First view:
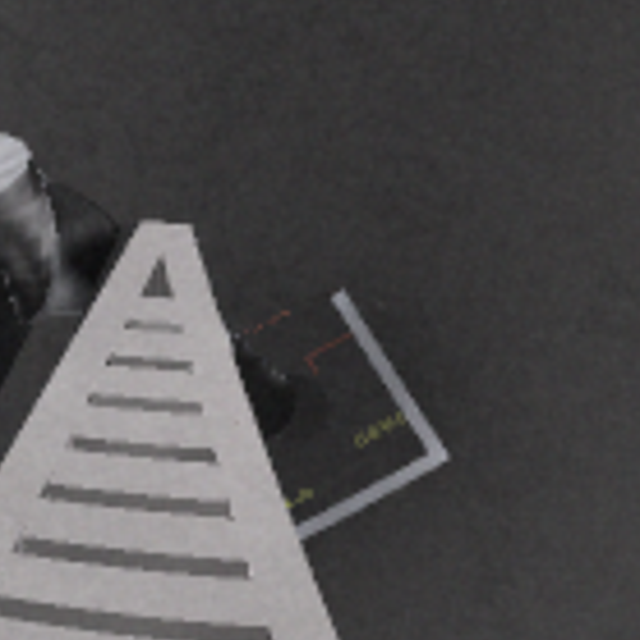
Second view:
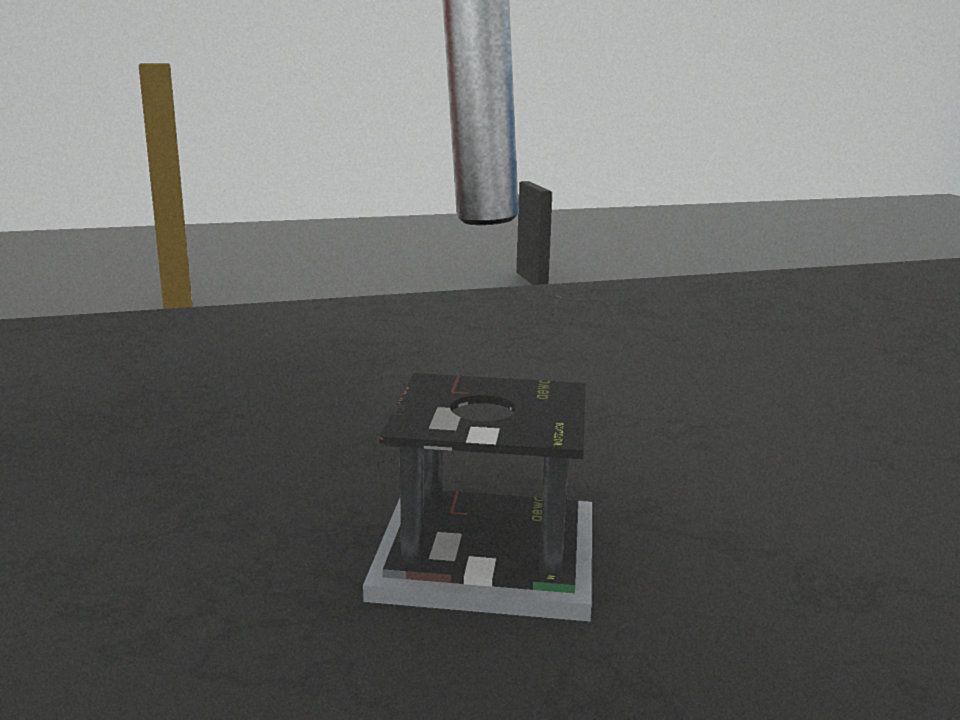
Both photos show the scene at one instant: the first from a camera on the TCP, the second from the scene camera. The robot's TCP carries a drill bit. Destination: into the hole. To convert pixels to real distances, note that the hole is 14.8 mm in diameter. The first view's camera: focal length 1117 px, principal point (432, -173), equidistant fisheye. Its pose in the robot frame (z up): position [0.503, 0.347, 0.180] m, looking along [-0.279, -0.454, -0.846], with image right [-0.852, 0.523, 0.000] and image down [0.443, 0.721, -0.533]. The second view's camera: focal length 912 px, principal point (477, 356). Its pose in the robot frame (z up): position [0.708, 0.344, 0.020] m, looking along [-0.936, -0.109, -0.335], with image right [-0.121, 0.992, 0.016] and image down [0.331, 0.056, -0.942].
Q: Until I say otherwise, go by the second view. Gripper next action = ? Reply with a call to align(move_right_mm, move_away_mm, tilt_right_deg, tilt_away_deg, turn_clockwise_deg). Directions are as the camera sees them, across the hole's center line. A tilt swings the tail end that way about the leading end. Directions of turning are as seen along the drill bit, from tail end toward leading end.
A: align(-0.3, 1.4, 4, -1, 0)
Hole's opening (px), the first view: (293, 408)
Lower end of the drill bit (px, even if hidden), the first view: (259, 403)
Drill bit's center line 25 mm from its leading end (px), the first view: (229, 384)
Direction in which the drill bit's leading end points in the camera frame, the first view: [0.03, 0.59, 0.81]
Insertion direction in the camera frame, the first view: [0.00, 0.53, 0.85]
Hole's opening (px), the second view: (483, 407)
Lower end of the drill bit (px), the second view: (488, 220)
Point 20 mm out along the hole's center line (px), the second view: (484, 321)
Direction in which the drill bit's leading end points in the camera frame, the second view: [0.06, 0.95, 0.32]
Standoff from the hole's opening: 42.0 mm
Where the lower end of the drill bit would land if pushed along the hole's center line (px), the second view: (484, 410)
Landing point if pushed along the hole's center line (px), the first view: (289, 412)

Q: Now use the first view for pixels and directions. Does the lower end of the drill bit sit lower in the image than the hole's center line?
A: Yes

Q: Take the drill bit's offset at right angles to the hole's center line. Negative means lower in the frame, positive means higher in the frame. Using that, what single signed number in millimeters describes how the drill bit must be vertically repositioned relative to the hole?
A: +1.0 mm
